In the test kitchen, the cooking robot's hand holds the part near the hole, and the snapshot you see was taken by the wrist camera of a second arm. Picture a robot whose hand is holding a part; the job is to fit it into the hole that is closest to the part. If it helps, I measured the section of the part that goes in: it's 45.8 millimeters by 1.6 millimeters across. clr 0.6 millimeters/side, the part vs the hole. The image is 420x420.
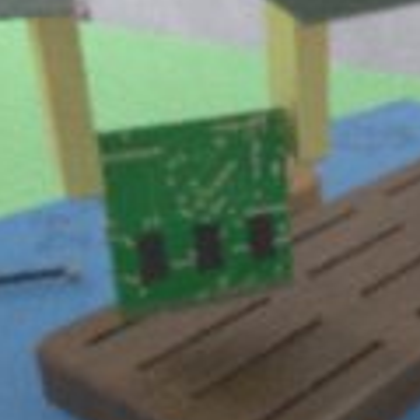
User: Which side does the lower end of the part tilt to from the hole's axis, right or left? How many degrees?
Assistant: 0°

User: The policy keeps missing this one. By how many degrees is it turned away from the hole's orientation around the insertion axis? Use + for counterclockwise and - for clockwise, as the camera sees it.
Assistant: -27°

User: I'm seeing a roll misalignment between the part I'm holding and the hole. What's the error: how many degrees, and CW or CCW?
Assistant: 27° CW

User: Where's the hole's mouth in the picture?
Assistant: [207, 330]

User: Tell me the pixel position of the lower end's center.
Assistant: [209, 303]

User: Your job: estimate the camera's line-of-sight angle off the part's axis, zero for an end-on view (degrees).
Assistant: 62

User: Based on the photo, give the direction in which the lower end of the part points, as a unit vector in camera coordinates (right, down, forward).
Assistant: [0.01, 0.85, 0.52]

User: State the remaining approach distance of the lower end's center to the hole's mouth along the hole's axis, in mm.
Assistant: 7 mm

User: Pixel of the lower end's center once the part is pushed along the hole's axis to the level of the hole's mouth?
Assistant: [211, 327]
